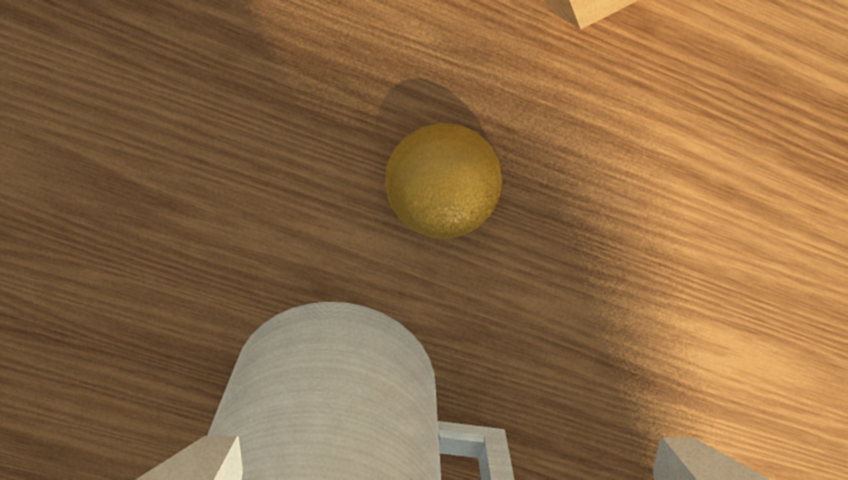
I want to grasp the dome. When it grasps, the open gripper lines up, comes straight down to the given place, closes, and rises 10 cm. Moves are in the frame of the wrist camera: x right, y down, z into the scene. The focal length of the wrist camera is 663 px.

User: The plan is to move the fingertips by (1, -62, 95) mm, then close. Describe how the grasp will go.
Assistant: It slips out of the fingers as they lift.

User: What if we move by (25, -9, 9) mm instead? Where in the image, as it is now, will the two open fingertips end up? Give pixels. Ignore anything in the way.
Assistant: (366, 397) and (754, 399)
